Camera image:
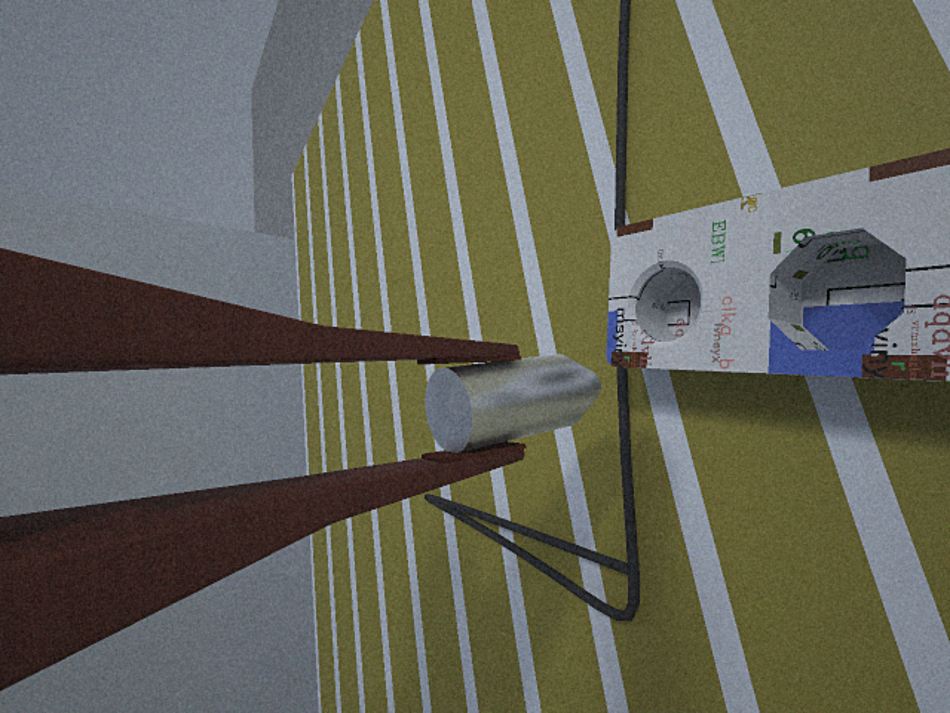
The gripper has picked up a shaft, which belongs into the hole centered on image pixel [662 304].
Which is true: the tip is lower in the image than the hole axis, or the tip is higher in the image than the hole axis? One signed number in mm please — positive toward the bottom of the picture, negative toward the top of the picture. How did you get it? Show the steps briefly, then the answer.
Tip at (589, 385), hole at (662, 304)
Gap along the axis ≈ 8.8 mm
Pushed straight in, it lands at (610, 385)
Its miss has a component of 85.7 px toward the bottom of the picture
Scale that way ≈ 3.62 px/mm
Offset = 85.7 / 3.62 = 23.7 mm
Final answer: +23.7
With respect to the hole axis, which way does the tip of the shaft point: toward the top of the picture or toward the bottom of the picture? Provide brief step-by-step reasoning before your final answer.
Tip at (589, 385)
30 mm back along its center line: (506, 400)
If it were straight, that would be at (505, 383)
The difference has a component of 16.0 px toward the bottom of the picture
At about 4.05 px/mm, that's 16.0 / 4.05 = 4.0 mm
Its back end leans asin(4.0 / 30) = 8° that way, so its tip points toward the top of the picture
Final answer: up
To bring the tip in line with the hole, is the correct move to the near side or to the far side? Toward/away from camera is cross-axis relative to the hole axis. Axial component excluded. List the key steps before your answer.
Tip at (589, 385), hole at (662, 304)
Gap along the axis ≈ 8.8 mm
Pushed straight in, it lands at (610, 385)
Its miss has a component of 43.4 px to the far side
Scale that way ≈ 2.99 px/mm
Offset = 43.4 / 2.99 = 14.5 mm
Final answer: near side
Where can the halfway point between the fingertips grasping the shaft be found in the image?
(512, 401)
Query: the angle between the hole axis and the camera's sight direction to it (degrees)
36
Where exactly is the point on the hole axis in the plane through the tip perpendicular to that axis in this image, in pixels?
(641, 300)
